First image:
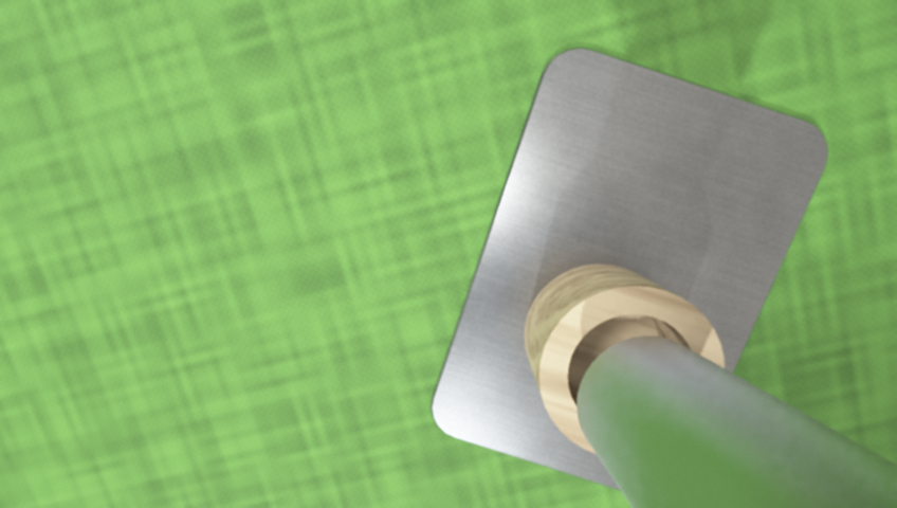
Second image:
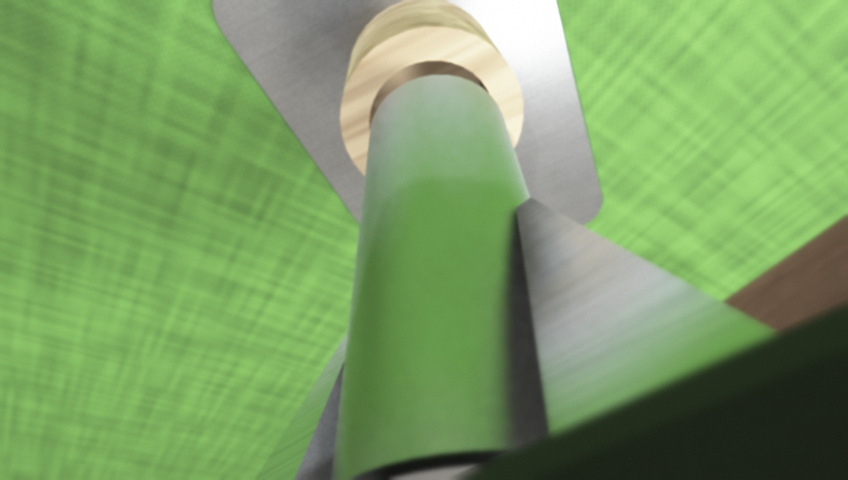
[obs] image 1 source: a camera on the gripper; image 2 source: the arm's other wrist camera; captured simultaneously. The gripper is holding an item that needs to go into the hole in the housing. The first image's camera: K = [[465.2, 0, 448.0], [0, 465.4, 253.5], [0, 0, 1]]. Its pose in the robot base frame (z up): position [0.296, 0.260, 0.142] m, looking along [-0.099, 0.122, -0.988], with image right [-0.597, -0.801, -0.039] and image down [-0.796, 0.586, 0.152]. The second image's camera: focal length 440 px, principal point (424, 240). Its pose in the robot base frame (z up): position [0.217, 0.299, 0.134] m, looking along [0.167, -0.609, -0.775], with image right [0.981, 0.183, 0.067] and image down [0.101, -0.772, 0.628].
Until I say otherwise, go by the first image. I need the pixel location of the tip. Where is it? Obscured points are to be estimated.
(644, 402)
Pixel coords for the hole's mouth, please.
(631, 375)
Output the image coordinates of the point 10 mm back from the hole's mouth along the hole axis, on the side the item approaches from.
(646, 393)
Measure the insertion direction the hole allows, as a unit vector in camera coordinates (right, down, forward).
[0.04, -0.15, 0.99]
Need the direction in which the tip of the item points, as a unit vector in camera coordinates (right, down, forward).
[-0.05, -0.11, 0.99]
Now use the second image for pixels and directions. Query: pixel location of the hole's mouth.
(432, 125)
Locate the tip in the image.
(437, 141)
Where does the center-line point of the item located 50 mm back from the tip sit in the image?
(456, 332)
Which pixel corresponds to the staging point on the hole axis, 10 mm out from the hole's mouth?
(436, 143)
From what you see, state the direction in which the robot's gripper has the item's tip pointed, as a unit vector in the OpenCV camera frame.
[-0.03, -0.70, 0.72]
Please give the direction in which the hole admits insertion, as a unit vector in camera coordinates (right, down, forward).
[-0.07, -0.63, 0.78]
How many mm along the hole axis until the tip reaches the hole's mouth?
12 mm
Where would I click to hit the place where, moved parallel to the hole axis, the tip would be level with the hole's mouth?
(433, 118)
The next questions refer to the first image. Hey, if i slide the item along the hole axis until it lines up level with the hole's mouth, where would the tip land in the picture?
(625, 379)
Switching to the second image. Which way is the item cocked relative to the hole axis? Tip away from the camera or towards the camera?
Towards
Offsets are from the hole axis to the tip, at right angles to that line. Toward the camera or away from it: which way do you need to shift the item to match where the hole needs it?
Away
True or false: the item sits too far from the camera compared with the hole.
False
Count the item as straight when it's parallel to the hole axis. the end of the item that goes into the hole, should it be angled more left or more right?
left
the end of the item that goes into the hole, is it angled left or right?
right
